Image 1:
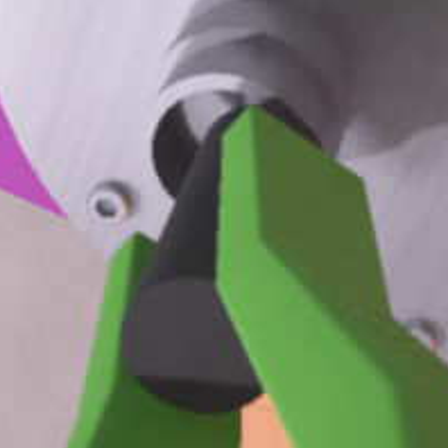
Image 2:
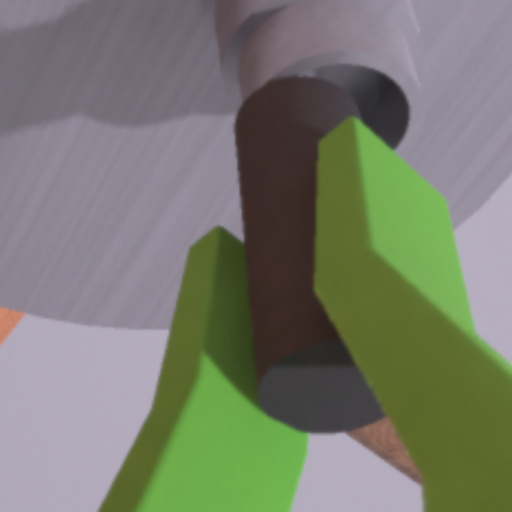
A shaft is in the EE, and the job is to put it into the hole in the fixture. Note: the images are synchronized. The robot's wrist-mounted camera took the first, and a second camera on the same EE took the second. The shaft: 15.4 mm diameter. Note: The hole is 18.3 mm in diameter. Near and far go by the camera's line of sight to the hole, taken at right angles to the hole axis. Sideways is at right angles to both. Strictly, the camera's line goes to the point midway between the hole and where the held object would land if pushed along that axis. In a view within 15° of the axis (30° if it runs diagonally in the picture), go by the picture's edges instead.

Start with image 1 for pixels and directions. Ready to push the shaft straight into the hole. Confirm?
No. Move the shaft 4 mm left and 2 mm to the far side. Then slide it straight in.
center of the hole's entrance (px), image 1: (224, 159)
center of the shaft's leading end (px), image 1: (262, 162)
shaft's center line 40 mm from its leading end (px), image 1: (200, 348)
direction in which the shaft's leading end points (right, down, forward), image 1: [0.09, -0.51, 0.86]
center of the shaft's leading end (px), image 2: (298, 126)
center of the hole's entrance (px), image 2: (336, 123)
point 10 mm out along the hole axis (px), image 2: (349, 179)
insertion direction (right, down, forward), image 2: [-0.19, -0.74, 0.65]
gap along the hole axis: 0 mm
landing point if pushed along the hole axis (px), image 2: (297, 124)
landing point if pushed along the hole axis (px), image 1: (263, 161)

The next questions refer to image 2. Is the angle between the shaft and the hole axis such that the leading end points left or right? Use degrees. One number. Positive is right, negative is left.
2

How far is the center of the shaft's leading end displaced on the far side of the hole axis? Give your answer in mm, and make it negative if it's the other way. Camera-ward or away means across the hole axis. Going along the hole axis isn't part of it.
-1

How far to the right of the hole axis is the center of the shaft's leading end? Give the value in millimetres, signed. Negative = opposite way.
-5

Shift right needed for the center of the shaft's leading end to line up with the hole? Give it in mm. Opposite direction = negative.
5
